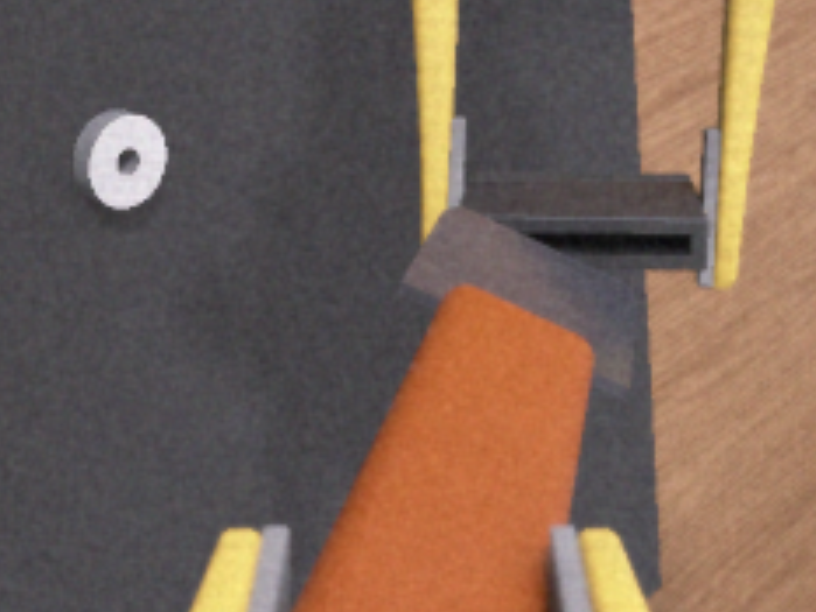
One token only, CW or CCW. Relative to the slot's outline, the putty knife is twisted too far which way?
CW

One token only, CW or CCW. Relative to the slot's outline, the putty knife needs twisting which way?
CCW

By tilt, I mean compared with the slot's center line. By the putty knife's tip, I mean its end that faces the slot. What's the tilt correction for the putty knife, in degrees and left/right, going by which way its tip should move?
4° left

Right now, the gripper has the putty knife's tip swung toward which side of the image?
Right

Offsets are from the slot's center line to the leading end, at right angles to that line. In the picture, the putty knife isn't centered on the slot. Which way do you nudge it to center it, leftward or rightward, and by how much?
Rightward, 5 mm

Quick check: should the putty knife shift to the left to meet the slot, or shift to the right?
It should shift to the right.

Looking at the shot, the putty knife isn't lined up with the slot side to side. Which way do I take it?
Right

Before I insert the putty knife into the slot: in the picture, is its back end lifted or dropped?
Dropped

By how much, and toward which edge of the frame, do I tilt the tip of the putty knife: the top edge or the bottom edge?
2° toward the bottom edge
